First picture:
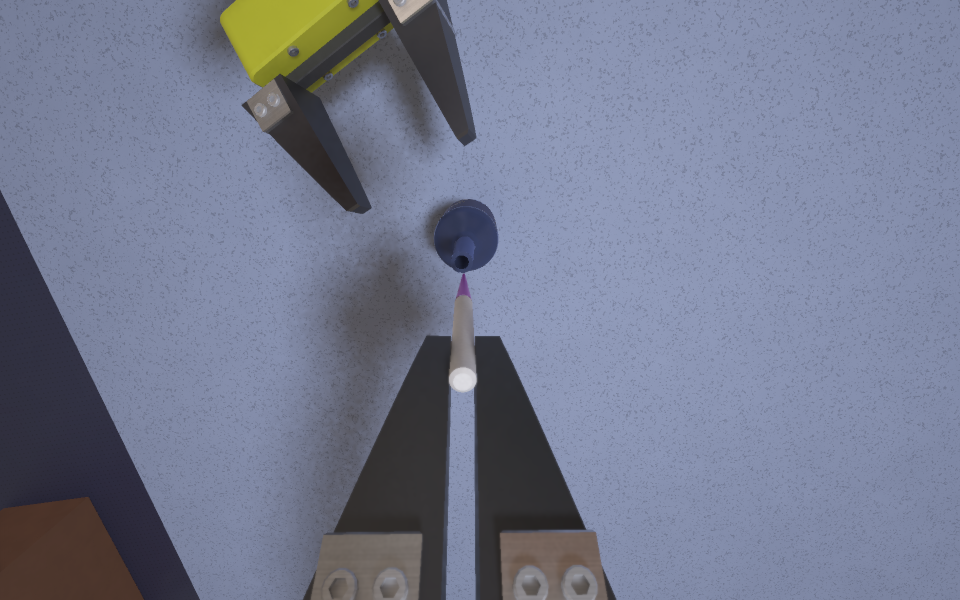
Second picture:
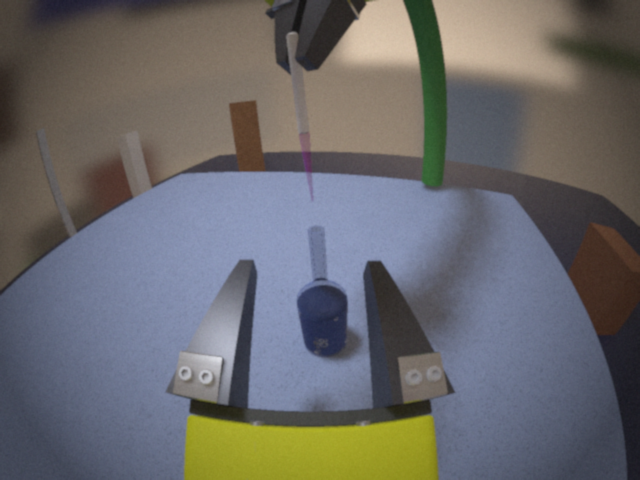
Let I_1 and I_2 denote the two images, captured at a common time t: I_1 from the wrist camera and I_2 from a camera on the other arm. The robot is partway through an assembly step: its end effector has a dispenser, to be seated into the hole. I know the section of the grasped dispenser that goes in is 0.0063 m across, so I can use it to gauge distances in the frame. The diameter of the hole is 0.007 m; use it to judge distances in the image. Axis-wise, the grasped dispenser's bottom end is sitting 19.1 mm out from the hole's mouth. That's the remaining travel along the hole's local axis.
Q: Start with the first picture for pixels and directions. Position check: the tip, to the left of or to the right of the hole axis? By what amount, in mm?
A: right, 1.7 mm
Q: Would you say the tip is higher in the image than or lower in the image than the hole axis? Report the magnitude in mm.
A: lower, 1.3 mm
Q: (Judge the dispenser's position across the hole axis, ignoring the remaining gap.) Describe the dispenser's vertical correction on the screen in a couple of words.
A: Move it up
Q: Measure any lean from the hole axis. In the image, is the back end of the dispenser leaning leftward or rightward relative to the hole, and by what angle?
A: Rightward, 2.1°
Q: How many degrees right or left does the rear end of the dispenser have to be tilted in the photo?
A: 2.1° left.
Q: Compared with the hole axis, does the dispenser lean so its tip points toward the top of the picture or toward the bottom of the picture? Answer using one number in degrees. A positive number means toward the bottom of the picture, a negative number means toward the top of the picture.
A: 0.6
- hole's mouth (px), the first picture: [461, 262]
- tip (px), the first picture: [463, 274]
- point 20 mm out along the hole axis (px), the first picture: [459, 272]
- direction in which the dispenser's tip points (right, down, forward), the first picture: [-0.03, -0.30, 0.95]
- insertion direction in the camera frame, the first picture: [0.00, -0.31, 0.95]
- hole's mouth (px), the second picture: [316, 229]
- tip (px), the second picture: [312, 201]
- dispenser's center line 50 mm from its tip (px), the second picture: [302, 120]
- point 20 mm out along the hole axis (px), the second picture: [313, 201]
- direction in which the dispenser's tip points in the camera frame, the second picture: [0.10, 0.85, 0.51]
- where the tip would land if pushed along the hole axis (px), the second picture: [314, 228]
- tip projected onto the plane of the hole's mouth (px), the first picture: [465, 264]
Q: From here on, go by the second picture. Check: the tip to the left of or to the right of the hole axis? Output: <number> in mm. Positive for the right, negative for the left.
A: -0.7
